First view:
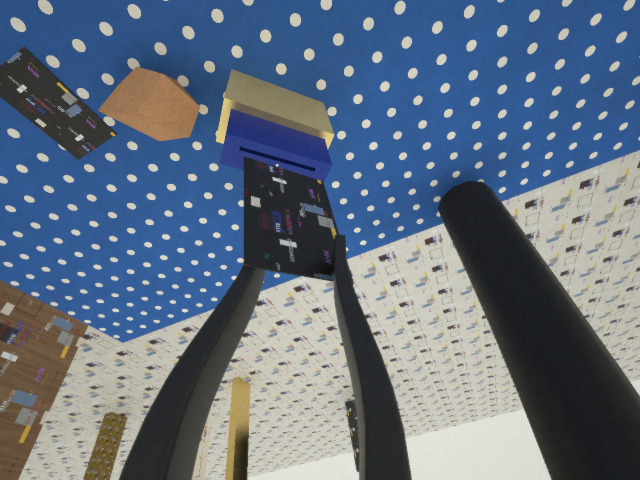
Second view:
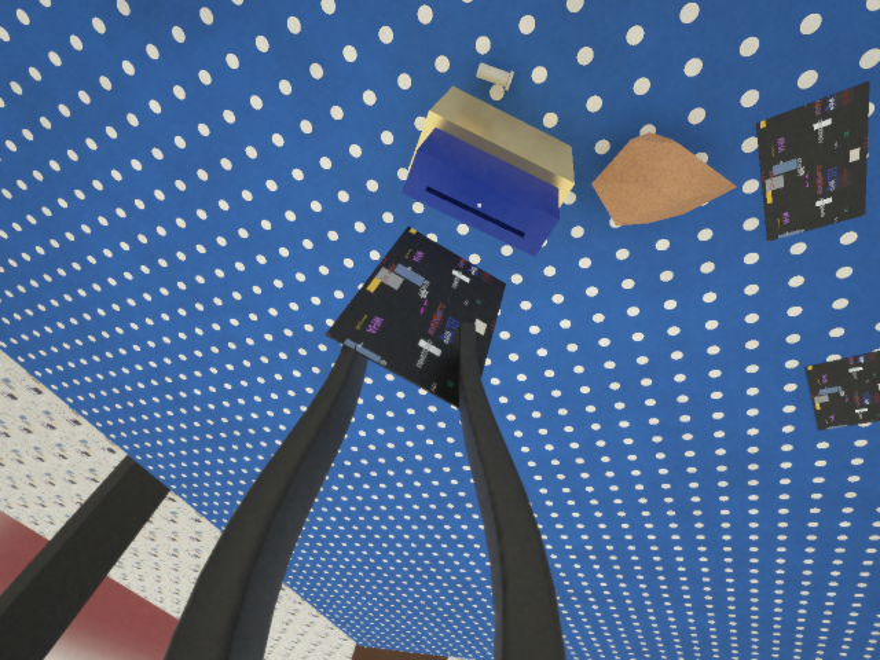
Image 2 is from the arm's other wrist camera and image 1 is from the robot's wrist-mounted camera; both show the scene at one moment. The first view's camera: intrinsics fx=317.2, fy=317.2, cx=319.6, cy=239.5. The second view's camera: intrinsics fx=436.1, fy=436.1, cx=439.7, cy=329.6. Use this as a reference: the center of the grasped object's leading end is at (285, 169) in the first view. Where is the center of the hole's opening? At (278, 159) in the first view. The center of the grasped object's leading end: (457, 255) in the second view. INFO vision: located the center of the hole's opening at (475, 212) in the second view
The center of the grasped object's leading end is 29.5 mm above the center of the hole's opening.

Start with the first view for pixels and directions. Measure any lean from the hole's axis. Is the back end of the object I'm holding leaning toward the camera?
No.
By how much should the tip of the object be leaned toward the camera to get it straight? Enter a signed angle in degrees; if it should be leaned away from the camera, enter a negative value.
-2°
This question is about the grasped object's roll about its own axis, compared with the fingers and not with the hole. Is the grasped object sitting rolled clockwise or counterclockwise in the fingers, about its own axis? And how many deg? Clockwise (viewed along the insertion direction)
clockwise, 27°
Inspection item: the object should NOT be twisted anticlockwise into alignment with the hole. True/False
False
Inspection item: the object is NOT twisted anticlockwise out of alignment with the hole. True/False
True
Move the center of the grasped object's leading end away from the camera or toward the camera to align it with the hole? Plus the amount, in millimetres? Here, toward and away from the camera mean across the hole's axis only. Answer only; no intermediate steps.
away, 9.3 mm
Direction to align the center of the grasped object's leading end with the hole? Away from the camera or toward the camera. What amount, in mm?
away, 9.3 mm
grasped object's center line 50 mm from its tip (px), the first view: (294, 222)
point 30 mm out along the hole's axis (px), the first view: (280, 183)
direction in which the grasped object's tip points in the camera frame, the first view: [-0.17, -0.71, 0.69]
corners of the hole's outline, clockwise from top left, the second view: (427, 186), (525, 233), (522, 238), (425, 191)
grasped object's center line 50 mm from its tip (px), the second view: (429, 314)
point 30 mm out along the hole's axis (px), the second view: (466, 239)
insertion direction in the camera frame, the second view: [0.20, -0.62, 0.76]
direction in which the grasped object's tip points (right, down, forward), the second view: [0.25, -0.58, 0.77]
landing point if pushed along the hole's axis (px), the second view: (467, 228)
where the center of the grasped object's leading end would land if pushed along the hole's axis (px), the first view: (283, 147)
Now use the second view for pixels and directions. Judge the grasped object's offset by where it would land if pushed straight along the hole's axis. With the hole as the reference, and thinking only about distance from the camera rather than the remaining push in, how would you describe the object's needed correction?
Closer to the camera
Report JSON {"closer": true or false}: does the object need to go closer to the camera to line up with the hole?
{"closer": true}
